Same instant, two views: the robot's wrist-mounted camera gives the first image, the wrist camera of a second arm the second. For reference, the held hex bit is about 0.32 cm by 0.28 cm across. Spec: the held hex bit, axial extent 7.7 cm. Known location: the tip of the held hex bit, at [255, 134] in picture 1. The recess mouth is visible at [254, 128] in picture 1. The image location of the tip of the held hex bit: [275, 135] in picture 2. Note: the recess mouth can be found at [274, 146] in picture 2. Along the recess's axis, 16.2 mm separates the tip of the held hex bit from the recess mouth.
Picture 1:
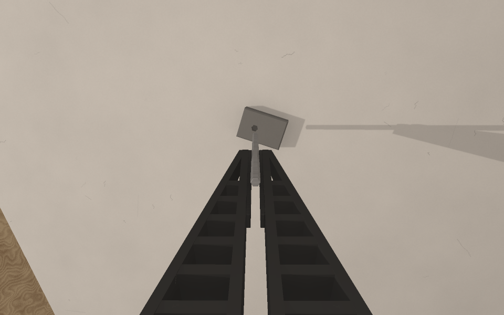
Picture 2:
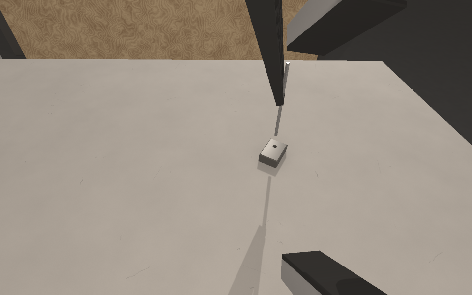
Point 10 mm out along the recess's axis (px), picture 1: [252, 130]
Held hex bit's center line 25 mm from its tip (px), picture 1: [255, 144]
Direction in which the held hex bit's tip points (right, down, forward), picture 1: [0.01, -0.29, 0.96]
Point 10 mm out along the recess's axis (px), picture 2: [276, 138]
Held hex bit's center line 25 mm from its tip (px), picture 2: [279, 115]
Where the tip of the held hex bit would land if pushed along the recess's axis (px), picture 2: [273, 147]
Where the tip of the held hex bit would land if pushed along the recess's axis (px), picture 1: [258, 130]
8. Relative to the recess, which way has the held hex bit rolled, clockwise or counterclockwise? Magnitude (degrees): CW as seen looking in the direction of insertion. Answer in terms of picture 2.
Hard to tell from this view: somewhere between 6.0° clockwise and 40.0° counterclockwise. I'd look again from closer, or from another side.
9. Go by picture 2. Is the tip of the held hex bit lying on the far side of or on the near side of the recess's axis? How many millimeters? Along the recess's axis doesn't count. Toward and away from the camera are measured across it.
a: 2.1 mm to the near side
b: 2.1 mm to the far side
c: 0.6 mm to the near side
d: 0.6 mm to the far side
a
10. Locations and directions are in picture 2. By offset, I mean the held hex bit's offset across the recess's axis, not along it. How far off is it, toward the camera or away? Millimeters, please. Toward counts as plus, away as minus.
+2.1 mm
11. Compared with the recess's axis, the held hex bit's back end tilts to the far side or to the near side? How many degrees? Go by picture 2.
6.2° to the near side
